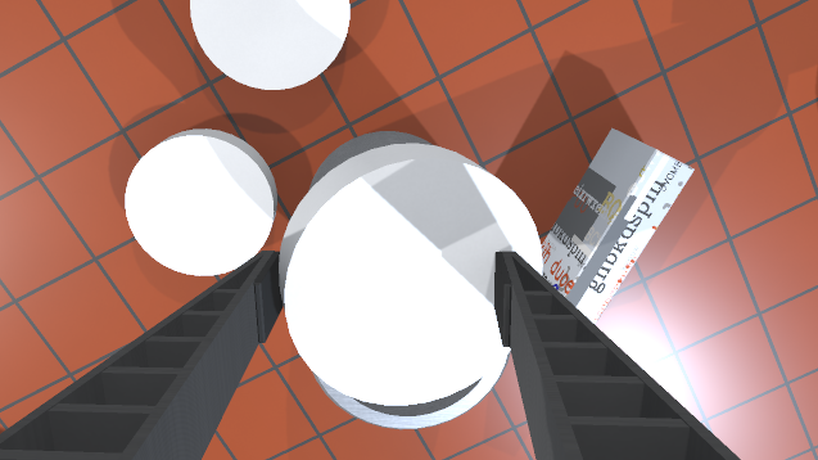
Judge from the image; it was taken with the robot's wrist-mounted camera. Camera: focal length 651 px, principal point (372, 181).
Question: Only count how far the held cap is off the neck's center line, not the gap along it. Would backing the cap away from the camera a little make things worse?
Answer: No
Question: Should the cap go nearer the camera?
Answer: No
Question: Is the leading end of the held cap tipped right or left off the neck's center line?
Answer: left
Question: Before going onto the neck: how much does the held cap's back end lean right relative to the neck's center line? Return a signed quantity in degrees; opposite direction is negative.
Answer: 11
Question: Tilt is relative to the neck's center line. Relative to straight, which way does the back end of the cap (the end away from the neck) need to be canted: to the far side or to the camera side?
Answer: Camera side
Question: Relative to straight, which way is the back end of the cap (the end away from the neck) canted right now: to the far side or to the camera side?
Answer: Far side
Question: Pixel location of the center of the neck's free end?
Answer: (410, 341)
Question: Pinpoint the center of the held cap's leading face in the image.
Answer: (401, 263)
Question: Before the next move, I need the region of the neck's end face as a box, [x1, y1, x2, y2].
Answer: [309, 248, 509, 428]
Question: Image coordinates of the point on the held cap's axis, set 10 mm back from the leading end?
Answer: (414, 281)
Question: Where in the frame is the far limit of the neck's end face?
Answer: (426, 426)
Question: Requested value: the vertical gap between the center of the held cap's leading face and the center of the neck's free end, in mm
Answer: 7.5
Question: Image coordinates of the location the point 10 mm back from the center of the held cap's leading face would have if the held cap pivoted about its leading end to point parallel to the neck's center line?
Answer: (405, 281)
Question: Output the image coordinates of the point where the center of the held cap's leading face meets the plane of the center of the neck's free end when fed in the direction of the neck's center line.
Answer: (399, 251)
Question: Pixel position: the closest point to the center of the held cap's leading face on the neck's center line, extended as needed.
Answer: (412, 357)
